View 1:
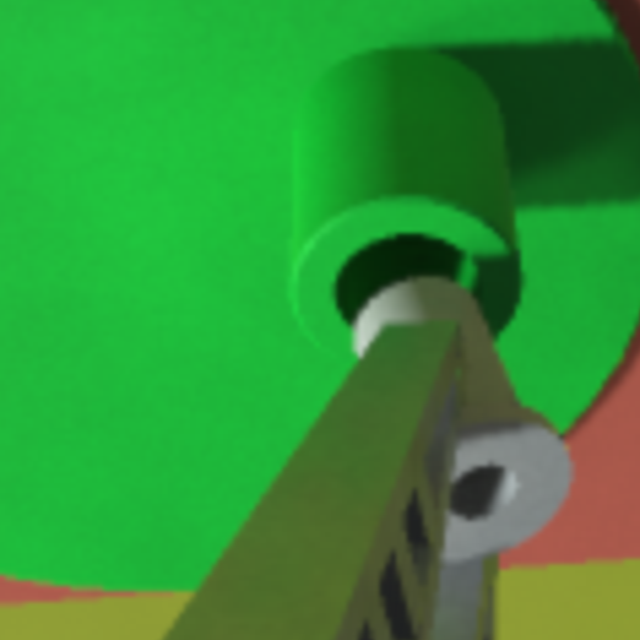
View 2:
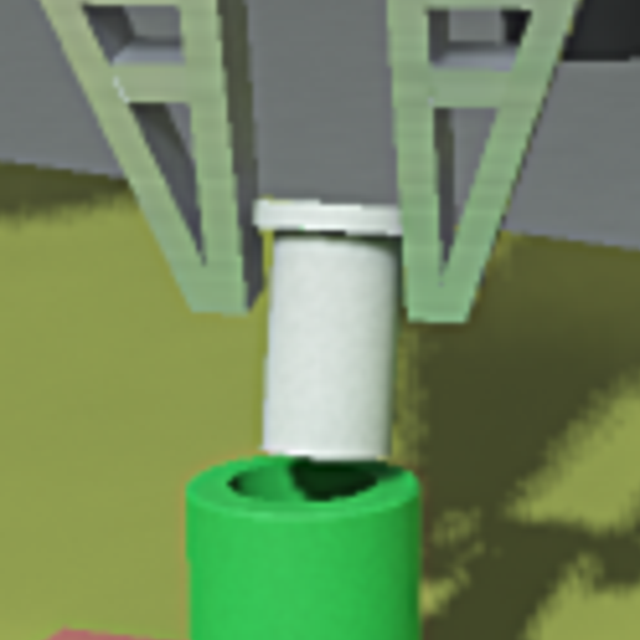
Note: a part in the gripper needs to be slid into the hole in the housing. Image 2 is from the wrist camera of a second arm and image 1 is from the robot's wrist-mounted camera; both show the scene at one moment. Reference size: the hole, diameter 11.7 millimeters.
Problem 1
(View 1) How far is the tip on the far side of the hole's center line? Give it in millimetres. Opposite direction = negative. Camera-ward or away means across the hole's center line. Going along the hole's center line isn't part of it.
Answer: 1.9

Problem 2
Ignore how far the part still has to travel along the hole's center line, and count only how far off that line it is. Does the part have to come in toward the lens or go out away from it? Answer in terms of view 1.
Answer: in

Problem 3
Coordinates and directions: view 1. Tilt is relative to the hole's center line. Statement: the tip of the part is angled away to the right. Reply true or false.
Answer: false

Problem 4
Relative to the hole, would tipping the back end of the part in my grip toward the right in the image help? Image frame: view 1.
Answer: No

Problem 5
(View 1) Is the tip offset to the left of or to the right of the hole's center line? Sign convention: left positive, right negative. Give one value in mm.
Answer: -0.5

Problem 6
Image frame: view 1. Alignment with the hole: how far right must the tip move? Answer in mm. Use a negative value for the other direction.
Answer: -0.5
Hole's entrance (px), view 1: (408, 291)
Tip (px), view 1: (417, 327)
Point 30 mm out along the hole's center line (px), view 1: (423, 566)
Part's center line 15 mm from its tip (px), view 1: (465, 452)
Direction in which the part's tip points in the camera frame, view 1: [-0.38, -0.55, 0.74]
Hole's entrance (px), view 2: (302, 482)
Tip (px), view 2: (326, 452)
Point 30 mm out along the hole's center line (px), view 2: (294, 103)
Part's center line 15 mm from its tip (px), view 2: (337, 262)
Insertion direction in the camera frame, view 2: [0.01, 0.96, 0.27]
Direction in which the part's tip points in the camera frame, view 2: [-0.06, 0.99, 0.08]
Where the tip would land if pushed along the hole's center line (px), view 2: (327, 482)
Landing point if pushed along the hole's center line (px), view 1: (416, 308)
